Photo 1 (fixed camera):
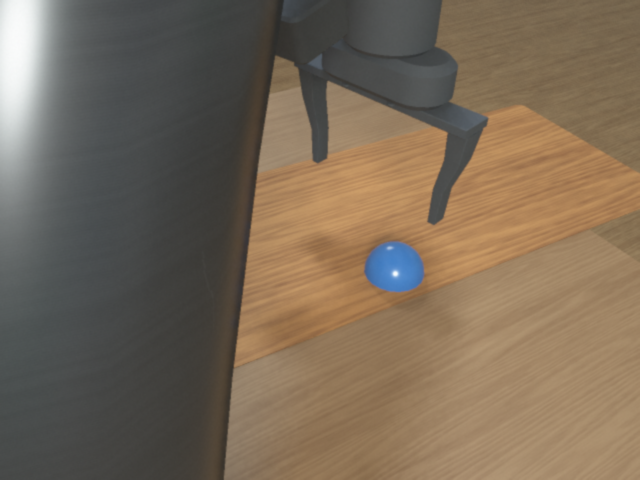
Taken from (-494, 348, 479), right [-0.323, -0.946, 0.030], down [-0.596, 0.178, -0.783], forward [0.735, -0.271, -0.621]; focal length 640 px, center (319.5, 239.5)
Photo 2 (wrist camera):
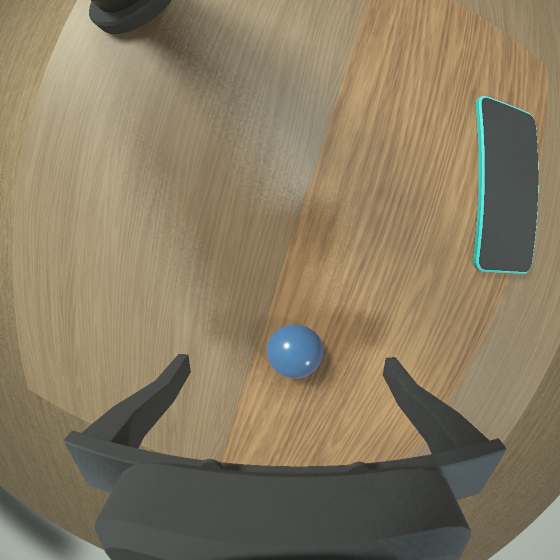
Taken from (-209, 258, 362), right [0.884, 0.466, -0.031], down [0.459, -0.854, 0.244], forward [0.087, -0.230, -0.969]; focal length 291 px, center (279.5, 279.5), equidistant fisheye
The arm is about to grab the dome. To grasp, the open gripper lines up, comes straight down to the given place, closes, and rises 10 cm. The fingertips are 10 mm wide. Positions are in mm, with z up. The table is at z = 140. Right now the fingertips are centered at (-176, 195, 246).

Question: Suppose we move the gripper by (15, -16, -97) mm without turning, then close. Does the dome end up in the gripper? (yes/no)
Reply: no

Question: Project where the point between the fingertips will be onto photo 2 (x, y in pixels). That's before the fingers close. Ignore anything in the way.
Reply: (295, 327)

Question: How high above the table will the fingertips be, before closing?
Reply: 9 mm

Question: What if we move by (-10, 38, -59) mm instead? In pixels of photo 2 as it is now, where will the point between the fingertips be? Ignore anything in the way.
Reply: (302, 262)

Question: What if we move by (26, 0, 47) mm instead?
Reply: (351, 463)

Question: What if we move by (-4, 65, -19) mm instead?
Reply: (345, 235)

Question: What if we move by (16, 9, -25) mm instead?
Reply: (321, 342)

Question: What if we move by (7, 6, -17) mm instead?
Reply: (304, 347)

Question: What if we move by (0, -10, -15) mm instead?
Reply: (277, 367)

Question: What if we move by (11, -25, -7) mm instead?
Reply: (282, 404)

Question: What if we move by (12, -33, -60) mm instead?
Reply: (280, 365)
